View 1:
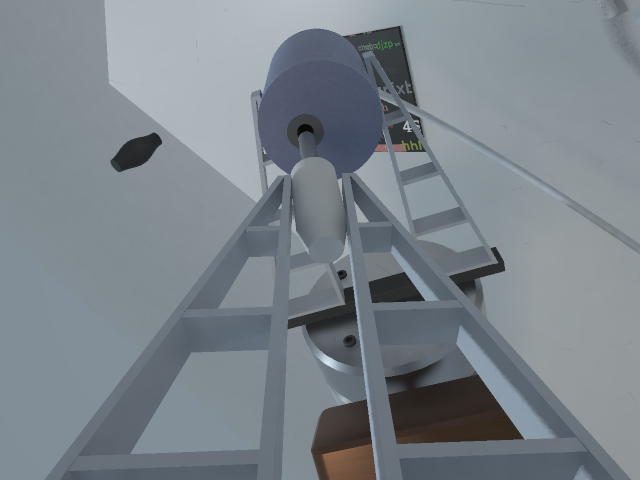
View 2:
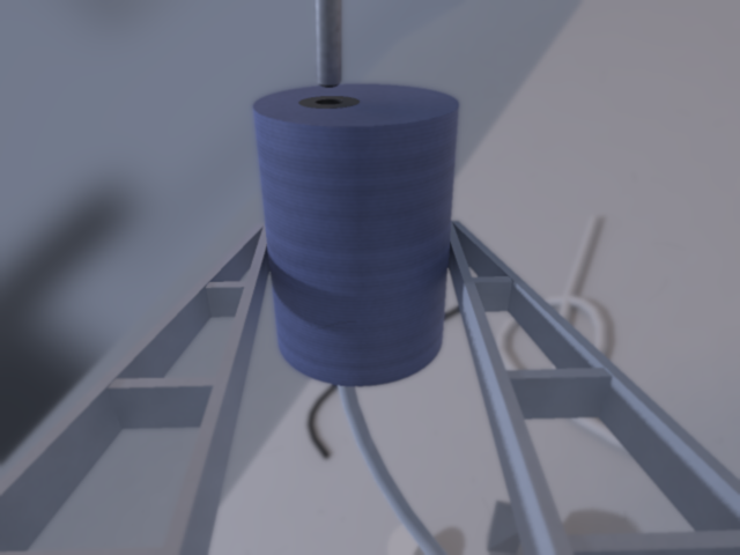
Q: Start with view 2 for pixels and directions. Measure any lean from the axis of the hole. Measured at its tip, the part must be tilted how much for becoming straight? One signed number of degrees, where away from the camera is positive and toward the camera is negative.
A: -9°

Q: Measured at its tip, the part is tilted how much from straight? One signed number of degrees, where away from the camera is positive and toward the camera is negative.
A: +9°

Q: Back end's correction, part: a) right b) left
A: b
